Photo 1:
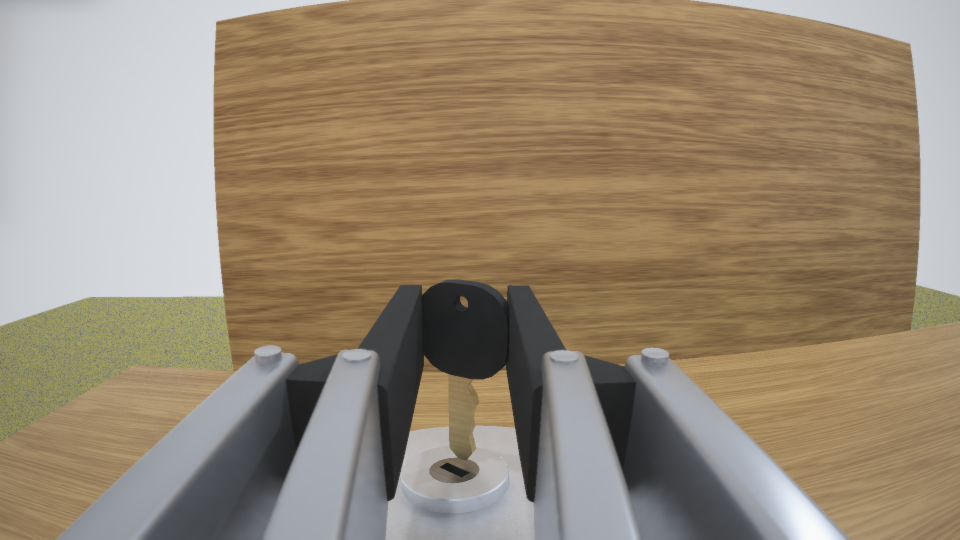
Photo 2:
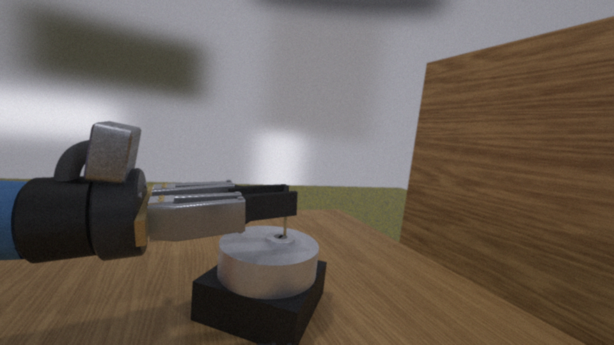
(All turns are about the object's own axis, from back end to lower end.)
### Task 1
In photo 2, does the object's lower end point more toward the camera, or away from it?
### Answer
Away
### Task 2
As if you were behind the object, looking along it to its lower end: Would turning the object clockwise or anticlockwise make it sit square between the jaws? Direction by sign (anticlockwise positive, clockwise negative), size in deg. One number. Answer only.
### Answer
25
